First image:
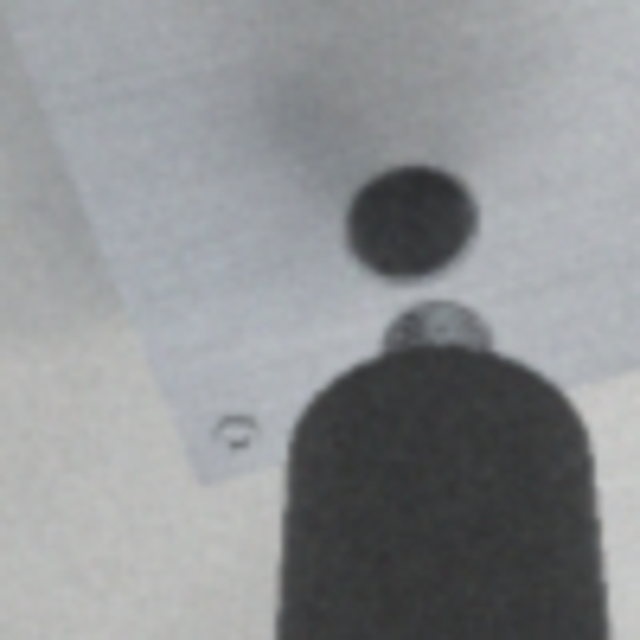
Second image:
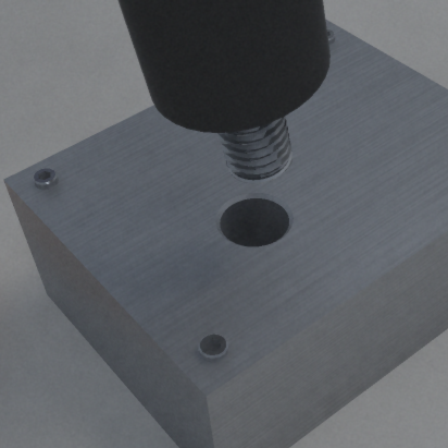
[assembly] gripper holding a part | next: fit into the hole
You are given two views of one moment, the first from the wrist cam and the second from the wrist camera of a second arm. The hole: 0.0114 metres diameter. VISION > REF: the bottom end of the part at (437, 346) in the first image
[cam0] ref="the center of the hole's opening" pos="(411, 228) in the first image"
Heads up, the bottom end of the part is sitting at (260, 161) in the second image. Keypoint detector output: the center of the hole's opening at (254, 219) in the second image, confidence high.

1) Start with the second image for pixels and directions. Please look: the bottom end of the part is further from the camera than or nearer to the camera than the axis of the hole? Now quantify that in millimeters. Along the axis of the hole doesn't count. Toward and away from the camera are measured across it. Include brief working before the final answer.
The second image: leading end at (260, 161), hole at (254, 219)
The first image: leading end at (437, 346), hole at (411, 228)
Let g be the gap along the axis, d the offset away from the second image's camera, and s the offset to the right in the second image
s ≈ 1.3 mm
In the second image it looks 8.3 mm out along the axis: 0.73 g + 0.69 d = 8.3
In the first image it looks 9.9 mm out along the axis: 0.54 g - 0.65 d + 0.54 s = 9.9
Solving: g = 13.9 mm, d = -2.6 mm
So: Nearer, 2.6 mm

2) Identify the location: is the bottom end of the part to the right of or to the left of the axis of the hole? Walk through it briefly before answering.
Leading end at (260, 161), hole at (254, 219)
Gap along the axis ≈ 13.9 mm
Pushed straight in, it lands at (263, 229)
Its miss has a component of 8.2 px to the right
Scale that way ≈ 6.19 px/mm
Offset = 8.2 / 6.19 = 1.3 mm
So: Right

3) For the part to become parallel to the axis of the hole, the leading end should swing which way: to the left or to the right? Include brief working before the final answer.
Leading end at (260, 161)
20 mm back along its center line: (232, 45)
If it were straight, that would be at (254, 35)
The difference has a component of 22.4 px to the left
At about 7.95 px/mm, that's 22.4 / 7.95 = 2.8 mm
Its back end leans asin(2.8 / 20) = 8° that way, so its leading end points to the right
So: Left

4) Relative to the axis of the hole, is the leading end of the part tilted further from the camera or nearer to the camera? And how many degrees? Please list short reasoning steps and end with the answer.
If it were straight, the part would be seen about 51° from end-on
It's seen about 47° from end-on
Its back end leans 51 - 47 = 4° nearer to the camera, so its leading end points further from the camera
So: Further, 4 deg
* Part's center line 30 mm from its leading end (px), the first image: (442, 594)
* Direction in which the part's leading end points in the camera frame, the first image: [-0.01, -0.71, 0.70]
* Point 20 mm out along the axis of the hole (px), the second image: (248, 115)
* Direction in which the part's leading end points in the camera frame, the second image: [0.18, 0.55, 0.81]
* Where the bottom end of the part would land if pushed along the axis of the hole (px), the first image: (412, 256)

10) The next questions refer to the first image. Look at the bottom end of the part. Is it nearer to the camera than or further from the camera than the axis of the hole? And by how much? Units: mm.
Further, 2.9 mm

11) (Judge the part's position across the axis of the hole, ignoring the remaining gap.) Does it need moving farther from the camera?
No.
